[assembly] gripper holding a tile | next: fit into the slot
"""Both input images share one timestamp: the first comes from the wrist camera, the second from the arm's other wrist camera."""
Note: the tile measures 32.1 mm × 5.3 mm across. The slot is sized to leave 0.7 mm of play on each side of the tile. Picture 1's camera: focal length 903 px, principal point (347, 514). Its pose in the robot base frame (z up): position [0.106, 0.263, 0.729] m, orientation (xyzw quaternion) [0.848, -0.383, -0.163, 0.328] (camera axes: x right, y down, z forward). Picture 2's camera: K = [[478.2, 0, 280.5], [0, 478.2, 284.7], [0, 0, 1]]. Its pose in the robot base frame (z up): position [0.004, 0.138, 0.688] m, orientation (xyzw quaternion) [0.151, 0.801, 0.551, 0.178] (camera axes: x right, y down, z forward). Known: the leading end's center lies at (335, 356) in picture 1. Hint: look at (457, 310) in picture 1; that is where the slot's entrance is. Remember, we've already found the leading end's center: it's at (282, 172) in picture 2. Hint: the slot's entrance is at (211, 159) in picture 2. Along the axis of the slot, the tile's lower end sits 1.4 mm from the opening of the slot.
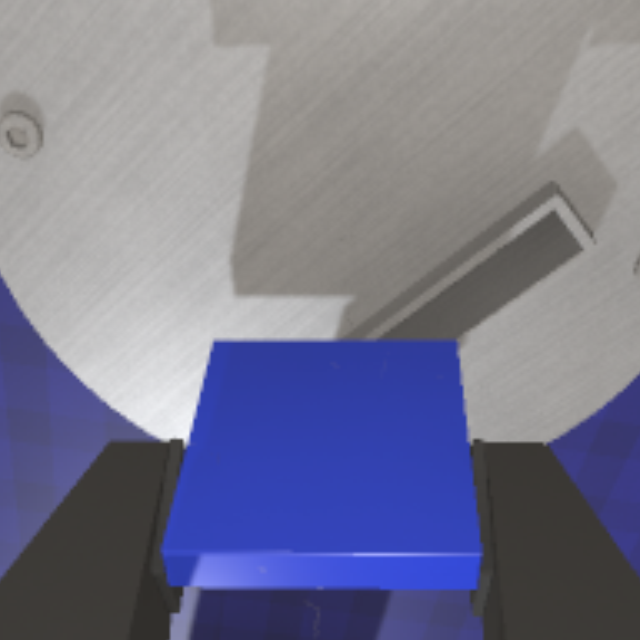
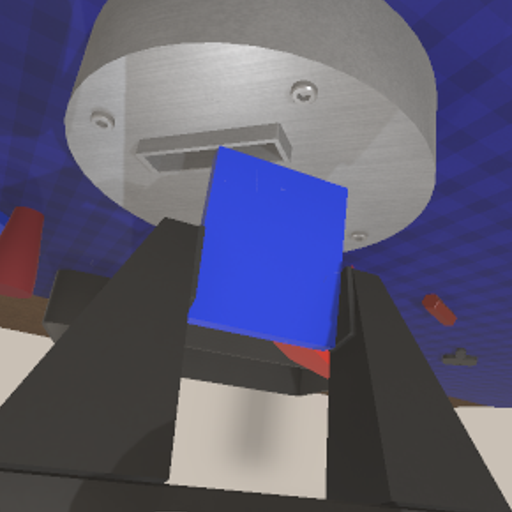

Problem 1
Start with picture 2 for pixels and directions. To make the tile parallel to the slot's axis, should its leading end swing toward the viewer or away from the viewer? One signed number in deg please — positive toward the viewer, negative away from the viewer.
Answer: 0
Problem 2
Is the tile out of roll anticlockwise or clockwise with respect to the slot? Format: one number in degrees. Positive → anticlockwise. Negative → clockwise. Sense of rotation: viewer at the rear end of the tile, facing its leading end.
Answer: -41
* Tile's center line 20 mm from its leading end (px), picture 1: (329, 451)
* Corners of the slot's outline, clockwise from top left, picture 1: (343, 365), (554, 210), (584, 250), (375, 396)
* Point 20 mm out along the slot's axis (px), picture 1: (468, 402)
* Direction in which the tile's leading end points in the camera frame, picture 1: [0.03, -0.68, 0.73]
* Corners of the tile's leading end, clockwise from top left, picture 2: (219, 144), (348, 187), (337, 197), (213, 156)
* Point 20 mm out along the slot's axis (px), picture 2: (196, 235)
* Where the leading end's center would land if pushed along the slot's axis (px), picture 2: (283, 167)
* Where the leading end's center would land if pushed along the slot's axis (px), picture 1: (335, 351)
